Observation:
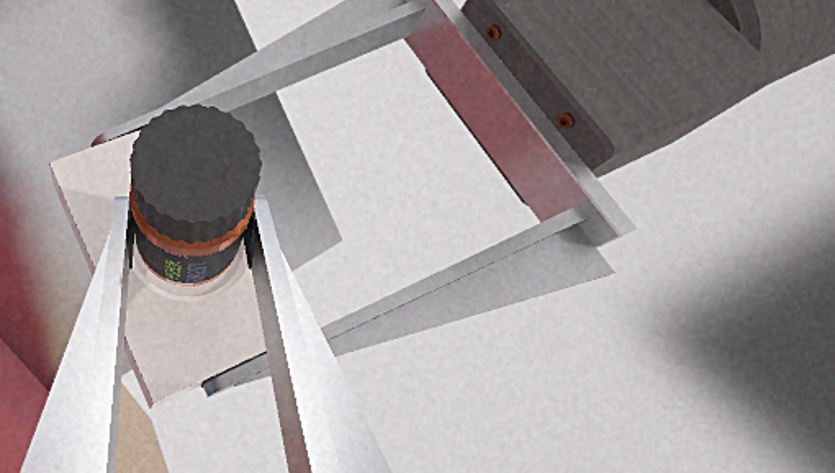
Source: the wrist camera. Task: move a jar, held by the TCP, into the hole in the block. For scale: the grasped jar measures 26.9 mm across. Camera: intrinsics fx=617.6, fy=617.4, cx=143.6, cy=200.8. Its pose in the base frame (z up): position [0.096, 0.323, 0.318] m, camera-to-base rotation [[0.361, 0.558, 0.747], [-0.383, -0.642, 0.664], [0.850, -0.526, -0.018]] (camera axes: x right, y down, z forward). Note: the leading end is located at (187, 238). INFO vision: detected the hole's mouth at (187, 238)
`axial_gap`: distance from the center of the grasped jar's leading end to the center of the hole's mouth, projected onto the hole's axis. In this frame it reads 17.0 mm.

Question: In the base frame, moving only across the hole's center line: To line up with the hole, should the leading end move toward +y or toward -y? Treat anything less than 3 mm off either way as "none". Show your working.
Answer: Move to the right ≈ 0.3 mm, along [0.45, -0.62, 0.64]
Move further from the camera ≈ 6.8 mm, along [-0.06, 0.70, 0.71]
y: 0.3 × -0.62 + 6.8 × 0.7 = 4.6 mm
Answer: +y
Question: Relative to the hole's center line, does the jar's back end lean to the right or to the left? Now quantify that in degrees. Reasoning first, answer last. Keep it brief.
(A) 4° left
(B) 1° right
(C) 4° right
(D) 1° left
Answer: Leading end at (187, 238)
30 mm back along its center line: (192, 192)
If it were straight, that would be at (203, 188)
The difference has a component of 9.6 px to the left
At about 4.64 px/mm, that's 9.6 / 4.64 = 2.1 mm
Its back end leans asin(2.1 / 30) = 4° that way, so its leading end points to the right
Answer: A
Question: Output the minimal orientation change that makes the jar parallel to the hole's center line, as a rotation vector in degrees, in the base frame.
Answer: [-2, 5, 1]
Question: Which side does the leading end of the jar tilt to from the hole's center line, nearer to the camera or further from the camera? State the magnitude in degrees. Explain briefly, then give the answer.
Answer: Leading end at (187, 238)
30 mm back along its center line: (192, 192)
If it were straight, that would be at (203, 188)
The difference has a component of 6.4 px nearer to the camera
At about 4.15 px/mm, that's 6.4 / 4.15 = 1.5 mm
Its back end leans asin(1.5 / 30) = 3° that way, so its leading end points further from the camera
Answer: 3° further
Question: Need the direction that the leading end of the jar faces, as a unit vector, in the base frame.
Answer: [0.91, 0.35, -0.20]
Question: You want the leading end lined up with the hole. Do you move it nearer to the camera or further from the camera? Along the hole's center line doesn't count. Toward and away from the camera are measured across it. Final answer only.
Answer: further
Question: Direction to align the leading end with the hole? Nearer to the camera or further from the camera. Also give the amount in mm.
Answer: 6.8 mm further
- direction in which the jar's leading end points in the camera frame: [0.03, 0.39, 0.92]
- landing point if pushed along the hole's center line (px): (180, 259)
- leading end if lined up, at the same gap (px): (195, 215)
